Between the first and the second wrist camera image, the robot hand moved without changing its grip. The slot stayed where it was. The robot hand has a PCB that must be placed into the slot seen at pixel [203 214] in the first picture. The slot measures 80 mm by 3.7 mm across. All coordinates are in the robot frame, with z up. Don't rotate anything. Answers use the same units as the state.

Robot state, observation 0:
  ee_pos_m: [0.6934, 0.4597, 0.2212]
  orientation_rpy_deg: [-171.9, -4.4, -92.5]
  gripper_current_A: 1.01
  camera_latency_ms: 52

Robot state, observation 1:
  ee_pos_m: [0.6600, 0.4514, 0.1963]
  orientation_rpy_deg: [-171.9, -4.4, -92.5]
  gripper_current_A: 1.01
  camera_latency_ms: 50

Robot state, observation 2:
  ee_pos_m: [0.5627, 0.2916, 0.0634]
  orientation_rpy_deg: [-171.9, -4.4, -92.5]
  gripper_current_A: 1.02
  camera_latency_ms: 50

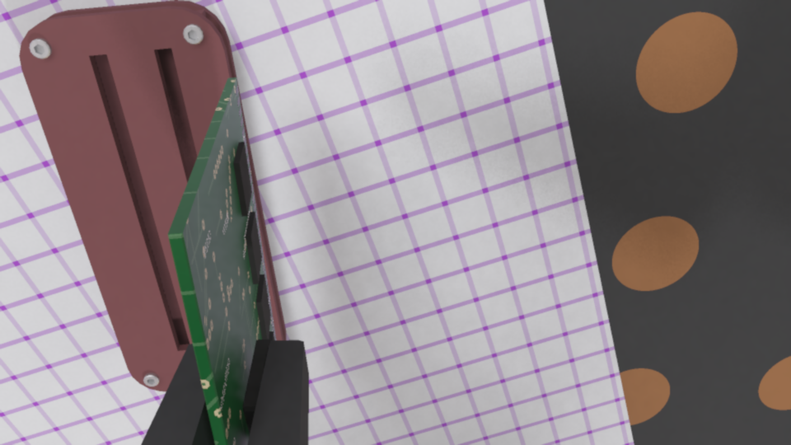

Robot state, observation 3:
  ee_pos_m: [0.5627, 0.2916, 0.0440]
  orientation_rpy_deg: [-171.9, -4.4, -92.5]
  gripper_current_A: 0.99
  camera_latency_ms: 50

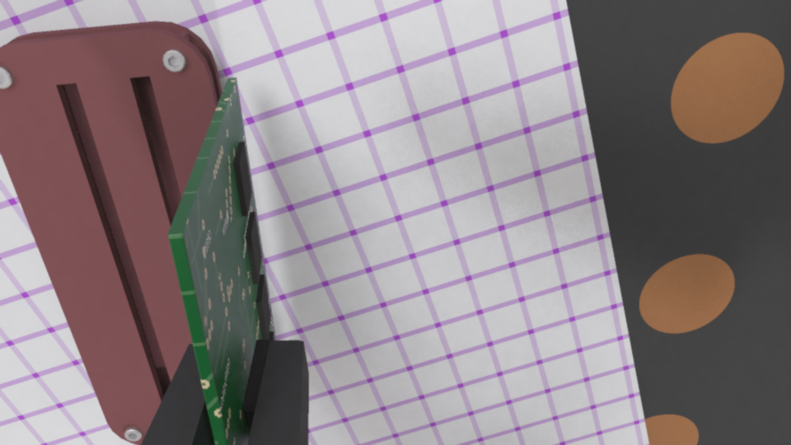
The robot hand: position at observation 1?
[0.6600, 0.4514, 0.1963]
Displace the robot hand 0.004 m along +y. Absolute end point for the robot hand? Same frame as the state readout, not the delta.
[0.5627, 0.2956, 0.0440]
